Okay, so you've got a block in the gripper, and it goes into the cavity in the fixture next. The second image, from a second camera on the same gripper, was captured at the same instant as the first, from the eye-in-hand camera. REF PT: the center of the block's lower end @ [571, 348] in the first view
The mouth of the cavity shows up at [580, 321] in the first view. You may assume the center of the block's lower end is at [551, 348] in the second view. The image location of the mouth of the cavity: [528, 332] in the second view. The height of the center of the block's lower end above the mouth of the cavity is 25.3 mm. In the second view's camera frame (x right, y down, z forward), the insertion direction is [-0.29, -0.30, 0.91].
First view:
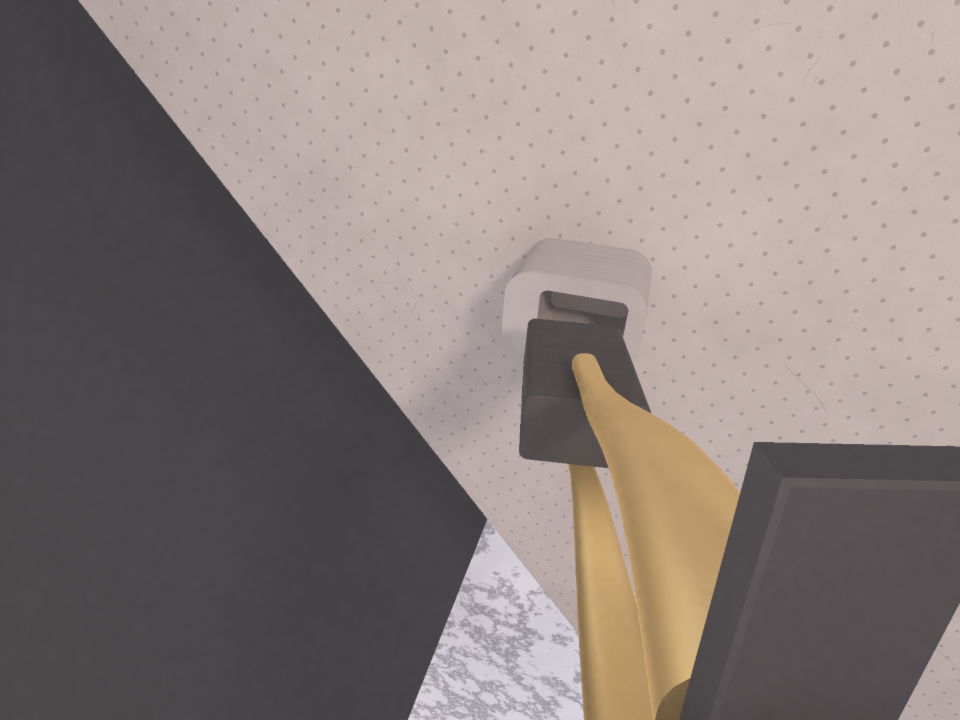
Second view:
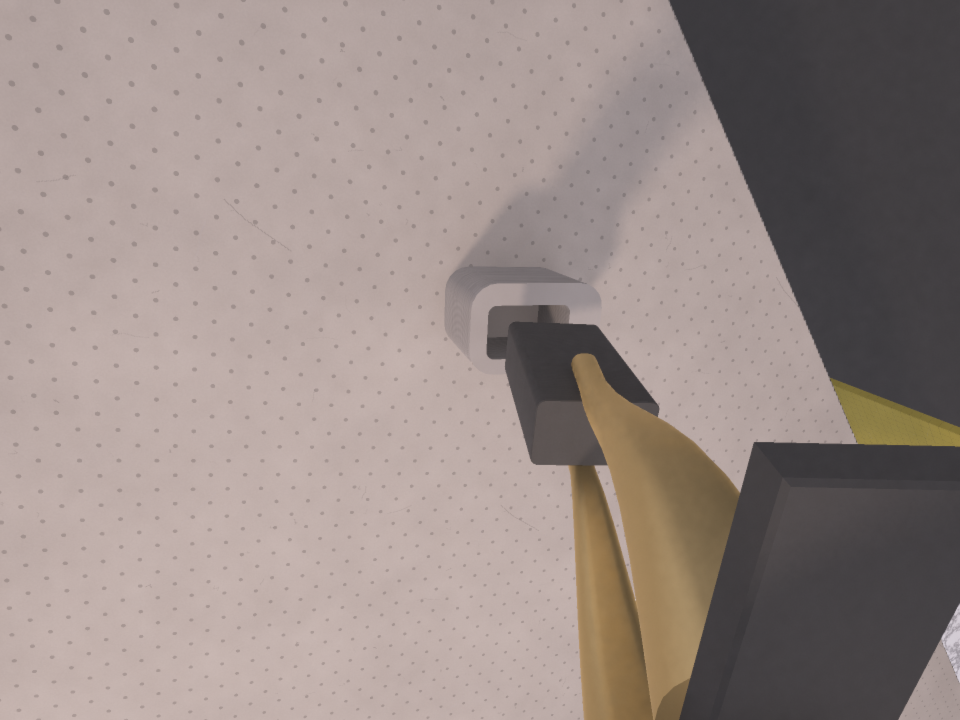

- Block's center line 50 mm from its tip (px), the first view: [580, 410]
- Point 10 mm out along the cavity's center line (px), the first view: [576, 331]
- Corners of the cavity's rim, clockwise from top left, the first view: [540, 289], [629, 304], [619, 353], [535, 337]
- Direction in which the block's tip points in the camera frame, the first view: [0.09, -0.41, 0.91]
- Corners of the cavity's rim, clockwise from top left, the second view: [488, 305], [570, 304], [565, 356], [485, 359]
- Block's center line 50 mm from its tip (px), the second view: [582, 410]
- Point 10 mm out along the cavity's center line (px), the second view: [537, 338]
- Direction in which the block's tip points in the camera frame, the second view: [-0.08, -0.41, 0.91]
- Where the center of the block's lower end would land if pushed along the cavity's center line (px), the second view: [528, 332]
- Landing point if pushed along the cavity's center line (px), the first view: [580, 320]

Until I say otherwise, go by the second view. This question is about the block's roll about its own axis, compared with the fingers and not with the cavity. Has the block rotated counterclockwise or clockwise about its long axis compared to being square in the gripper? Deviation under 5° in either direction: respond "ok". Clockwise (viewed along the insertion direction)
ok

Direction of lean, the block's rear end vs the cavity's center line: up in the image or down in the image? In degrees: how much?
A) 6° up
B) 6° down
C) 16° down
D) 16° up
B

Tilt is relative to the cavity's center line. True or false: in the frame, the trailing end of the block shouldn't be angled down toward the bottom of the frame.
True

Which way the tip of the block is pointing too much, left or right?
It points too much to the right.

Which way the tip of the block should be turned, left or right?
It should be turned to the left.

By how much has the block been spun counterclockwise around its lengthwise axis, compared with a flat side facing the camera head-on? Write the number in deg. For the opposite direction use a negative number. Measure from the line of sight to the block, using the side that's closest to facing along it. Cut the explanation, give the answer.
-31

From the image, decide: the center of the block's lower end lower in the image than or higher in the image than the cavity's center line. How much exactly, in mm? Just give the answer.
Lower, 0.3 mm

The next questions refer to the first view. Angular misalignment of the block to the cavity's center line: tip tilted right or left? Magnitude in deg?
Left, 10°

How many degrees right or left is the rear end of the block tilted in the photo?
10° right.
